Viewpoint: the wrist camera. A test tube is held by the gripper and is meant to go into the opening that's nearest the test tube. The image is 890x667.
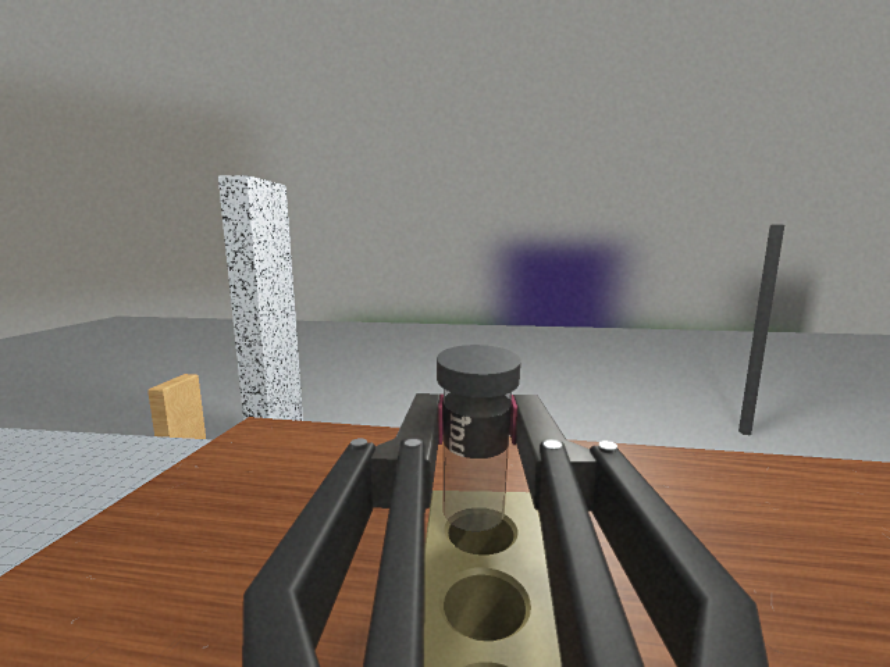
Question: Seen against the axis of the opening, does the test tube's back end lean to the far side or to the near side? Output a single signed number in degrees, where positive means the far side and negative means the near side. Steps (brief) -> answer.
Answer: If it were straight, the test tube would be seen about 56° from end-on
It's seen about 51° from end-on
Its back end leans 56 - 51 = 5° to the near side, so its tip points to the far side
=> -5
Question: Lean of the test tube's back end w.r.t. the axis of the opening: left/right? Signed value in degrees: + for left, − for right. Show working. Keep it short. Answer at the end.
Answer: Tip at (473, 510)
50 mm back along its center line: (477, 402)
If it were straight, that would be at (475, 398)
The difference has a component of 2.1 px right
At about 2.57 px/mm, that's 2.1 / 2.57 = 0.8 mm
Its back end leans asin(0.8 / 50) = 1° that way, so its tip points left
=> -1
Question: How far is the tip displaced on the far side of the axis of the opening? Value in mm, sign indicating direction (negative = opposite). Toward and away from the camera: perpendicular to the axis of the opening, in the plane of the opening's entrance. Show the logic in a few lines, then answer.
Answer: Tip at (473, 510), opening at (480, 529)
Gap along the axis ≈ 11.2 mm
Pushed straight in, it lands at (473, 534)
Its miss has a component of 5.4 px to the near side
Scale that way ≈ 1.51 px/mm
Offset = 5.4 / 1.51 = 3.6 mm
=> -3.6
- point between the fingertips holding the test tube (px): (476, 411)
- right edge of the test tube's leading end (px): (501, 512)
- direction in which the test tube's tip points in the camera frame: [-0.01, 0.95, 0.30]
